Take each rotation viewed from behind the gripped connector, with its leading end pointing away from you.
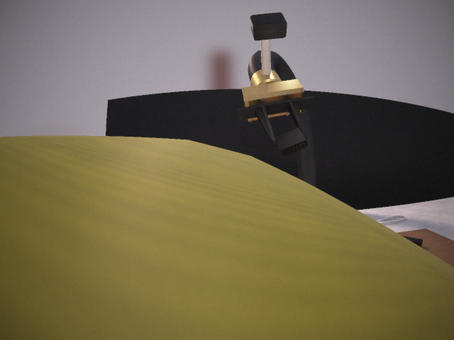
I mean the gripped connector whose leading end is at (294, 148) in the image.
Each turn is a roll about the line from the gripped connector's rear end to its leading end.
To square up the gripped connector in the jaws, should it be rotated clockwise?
no

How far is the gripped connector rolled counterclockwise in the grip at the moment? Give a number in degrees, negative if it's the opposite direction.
-13
